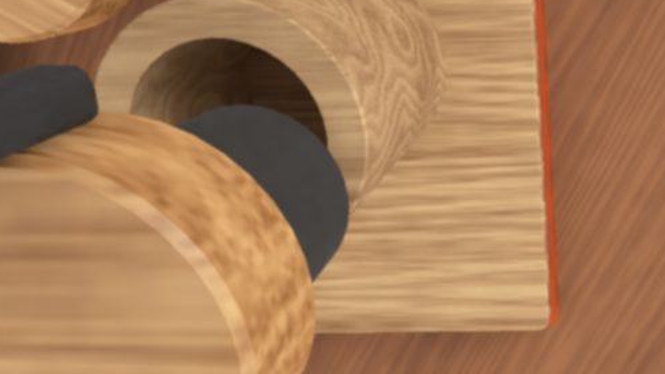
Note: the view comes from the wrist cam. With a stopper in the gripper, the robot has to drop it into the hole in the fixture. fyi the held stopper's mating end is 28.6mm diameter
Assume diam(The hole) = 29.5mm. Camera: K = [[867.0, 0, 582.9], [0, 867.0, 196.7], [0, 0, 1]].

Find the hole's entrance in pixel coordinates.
(228, 138)
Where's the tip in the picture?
(257, 197)
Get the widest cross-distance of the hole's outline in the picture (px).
210
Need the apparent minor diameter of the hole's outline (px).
180
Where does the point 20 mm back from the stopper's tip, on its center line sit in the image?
(181, 255)
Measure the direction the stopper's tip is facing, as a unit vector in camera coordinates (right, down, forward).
[0.10, -0.35, 0.93]
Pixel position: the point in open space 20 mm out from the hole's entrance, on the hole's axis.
(160, 179)
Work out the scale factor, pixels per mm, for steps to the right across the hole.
6.7
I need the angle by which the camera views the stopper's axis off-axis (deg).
33
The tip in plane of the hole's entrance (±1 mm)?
No
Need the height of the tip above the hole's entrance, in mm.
7.4
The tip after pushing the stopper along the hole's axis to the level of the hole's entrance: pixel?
(276, 181)
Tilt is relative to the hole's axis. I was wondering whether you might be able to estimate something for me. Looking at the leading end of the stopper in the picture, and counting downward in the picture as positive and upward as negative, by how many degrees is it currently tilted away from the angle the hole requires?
-2°
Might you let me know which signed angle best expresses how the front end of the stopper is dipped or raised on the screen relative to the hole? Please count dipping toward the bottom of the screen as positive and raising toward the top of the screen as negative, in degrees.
-2°
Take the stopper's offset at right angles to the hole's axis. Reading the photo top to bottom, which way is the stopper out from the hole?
Toward the bottom
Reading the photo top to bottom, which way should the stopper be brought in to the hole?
Toward the top
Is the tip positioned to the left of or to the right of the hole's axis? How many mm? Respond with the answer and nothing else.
6.4 mm right
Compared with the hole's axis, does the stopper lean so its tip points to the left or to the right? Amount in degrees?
4° right
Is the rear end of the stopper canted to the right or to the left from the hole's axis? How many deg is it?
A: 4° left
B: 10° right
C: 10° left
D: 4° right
A
